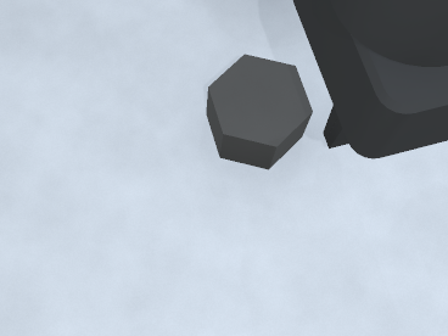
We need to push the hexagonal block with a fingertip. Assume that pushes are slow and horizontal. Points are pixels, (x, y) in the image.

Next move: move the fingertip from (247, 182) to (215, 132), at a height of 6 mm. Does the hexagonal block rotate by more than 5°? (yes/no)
yes
